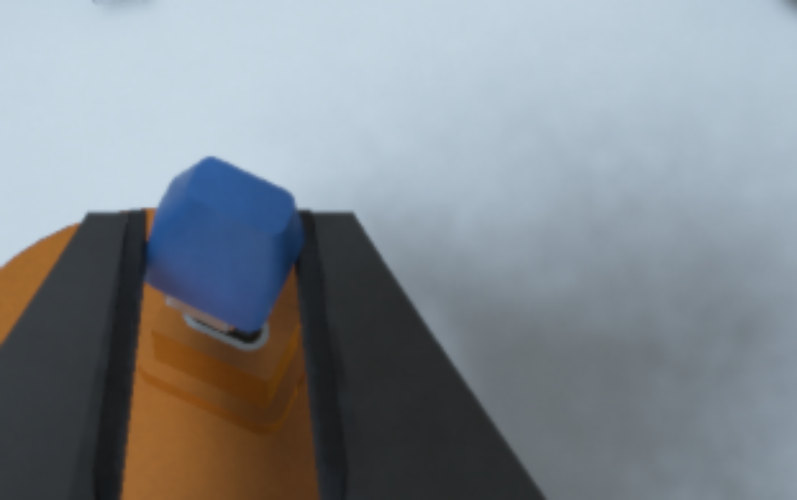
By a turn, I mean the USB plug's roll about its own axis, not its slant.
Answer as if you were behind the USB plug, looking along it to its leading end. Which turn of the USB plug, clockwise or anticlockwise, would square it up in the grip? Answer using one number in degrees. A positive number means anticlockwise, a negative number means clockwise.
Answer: 24

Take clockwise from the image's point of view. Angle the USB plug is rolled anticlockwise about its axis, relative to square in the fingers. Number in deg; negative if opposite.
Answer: -24

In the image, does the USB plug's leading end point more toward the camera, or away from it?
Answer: Away

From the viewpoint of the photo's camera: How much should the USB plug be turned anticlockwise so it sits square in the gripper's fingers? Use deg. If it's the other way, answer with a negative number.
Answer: 24

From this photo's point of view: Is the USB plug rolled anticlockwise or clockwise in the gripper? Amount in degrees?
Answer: 24° clockwise
